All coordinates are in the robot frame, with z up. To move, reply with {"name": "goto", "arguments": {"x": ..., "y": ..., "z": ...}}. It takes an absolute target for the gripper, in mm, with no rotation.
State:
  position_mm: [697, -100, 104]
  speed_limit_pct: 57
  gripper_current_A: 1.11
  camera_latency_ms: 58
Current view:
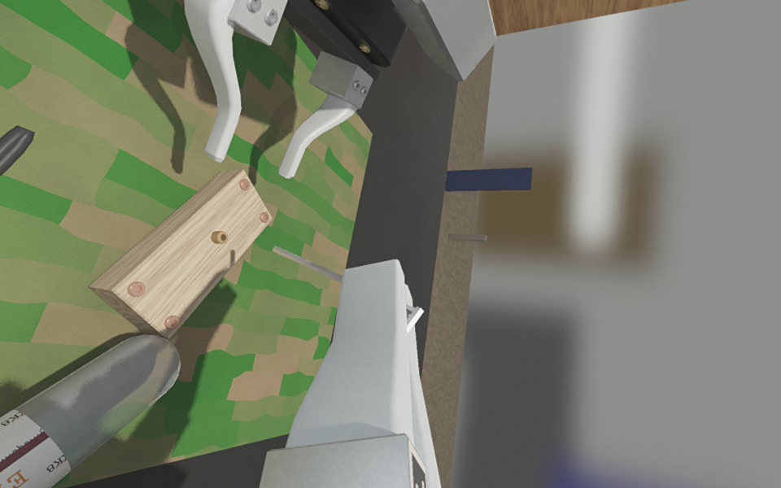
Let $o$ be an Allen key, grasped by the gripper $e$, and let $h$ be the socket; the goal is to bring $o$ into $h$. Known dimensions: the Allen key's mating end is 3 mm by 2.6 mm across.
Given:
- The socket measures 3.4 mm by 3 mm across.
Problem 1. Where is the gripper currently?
[697, -100, 104]

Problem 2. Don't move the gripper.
{"name": "goto", "arguments": {"x": 697, "y": -100, "z": 104}}
